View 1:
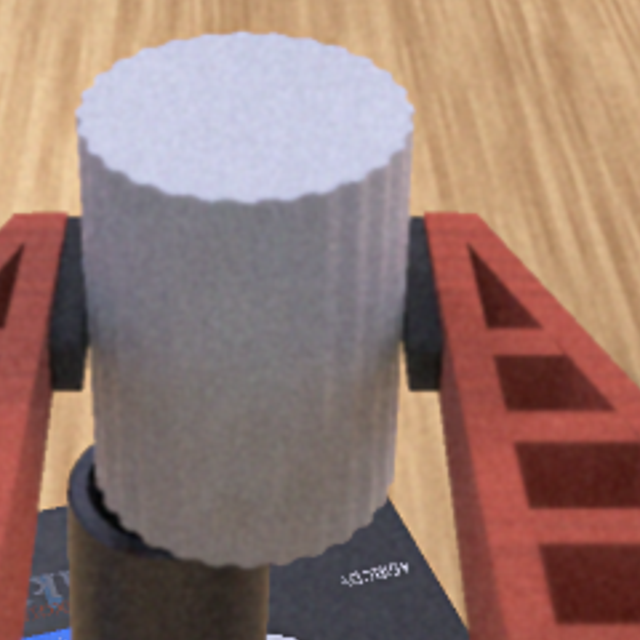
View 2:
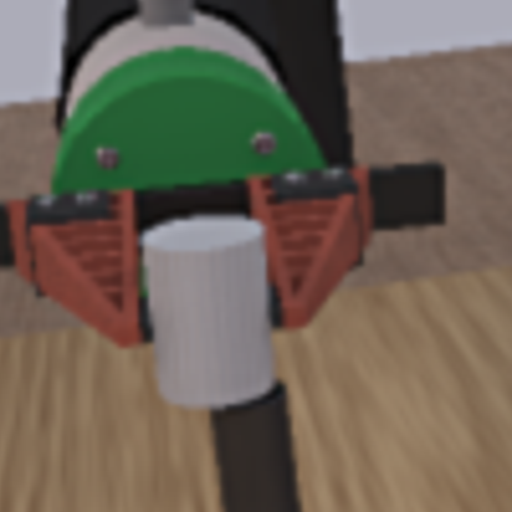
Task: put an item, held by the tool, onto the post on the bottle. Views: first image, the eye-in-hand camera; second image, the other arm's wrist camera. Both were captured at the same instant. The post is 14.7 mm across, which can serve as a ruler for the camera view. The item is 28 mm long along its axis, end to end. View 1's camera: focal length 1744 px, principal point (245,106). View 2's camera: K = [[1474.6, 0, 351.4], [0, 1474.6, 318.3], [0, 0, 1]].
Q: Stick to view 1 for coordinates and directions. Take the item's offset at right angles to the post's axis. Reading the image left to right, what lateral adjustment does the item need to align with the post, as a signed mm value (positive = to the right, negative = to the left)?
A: -5.2 mm
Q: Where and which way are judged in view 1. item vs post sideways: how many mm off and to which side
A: 5.2 mm, right
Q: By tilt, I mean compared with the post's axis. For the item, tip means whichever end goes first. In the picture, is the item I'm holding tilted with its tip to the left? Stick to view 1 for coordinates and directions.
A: No
